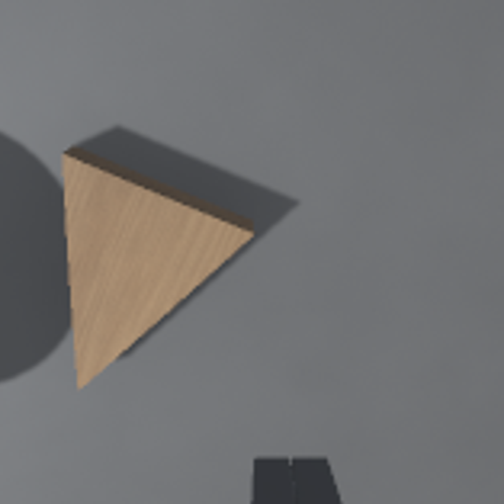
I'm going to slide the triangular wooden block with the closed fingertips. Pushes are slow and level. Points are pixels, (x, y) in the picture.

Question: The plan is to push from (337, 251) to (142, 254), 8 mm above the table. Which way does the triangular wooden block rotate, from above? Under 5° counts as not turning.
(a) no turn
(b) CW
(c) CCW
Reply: c
